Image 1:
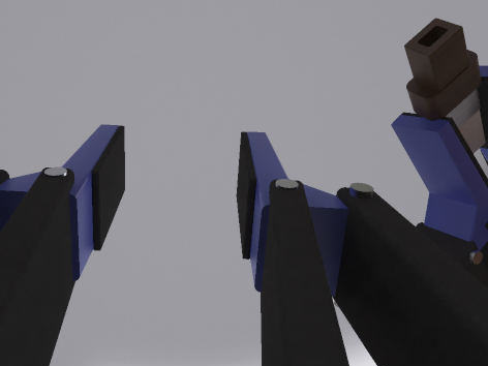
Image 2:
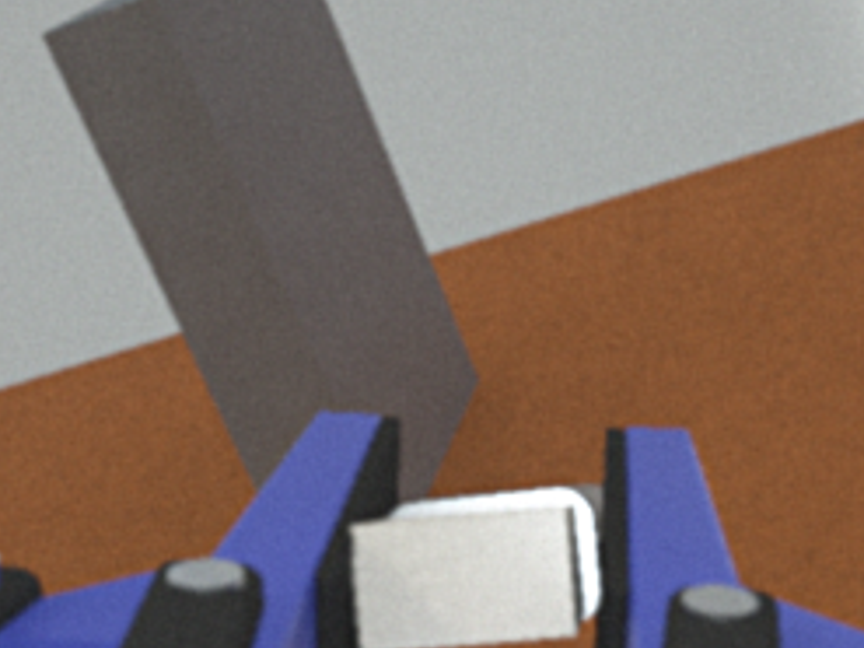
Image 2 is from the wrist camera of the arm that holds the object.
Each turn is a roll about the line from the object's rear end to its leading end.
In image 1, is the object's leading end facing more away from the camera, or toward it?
Toward

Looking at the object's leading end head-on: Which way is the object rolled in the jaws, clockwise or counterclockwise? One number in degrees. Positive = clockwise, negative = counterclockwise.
8

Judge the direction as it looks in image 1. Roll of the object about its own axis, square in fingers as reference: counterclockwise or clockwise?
Clockwise

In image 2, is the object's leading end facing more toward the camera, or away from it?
Away

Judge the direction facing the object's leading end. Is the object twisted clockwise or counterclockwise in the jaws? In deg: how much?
Clockwise, 8°

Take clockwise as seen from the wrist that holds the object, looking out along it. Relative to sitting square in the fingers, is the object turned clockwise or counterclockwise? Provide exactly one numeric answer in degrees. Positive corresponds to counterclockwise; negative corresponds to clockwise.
8
